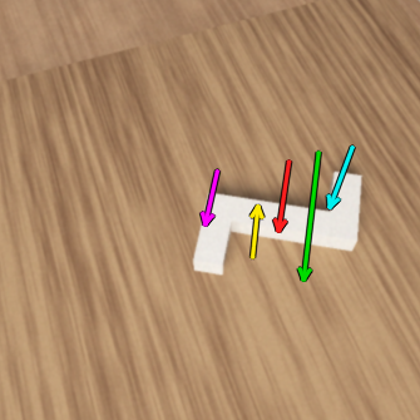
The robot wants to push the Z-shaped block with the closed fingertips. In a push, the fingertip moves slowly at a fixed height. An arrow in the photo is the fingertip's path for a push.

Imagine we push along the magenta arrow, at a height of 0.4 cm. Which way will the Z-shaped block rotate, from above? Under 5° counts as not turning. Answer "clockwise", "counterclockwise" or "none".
counterclockwise

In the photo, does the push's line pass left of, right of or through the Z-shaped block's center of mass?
Left of it

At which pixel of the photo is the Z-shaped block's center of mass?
(280, 221)

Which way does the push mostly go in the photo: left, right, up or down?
down
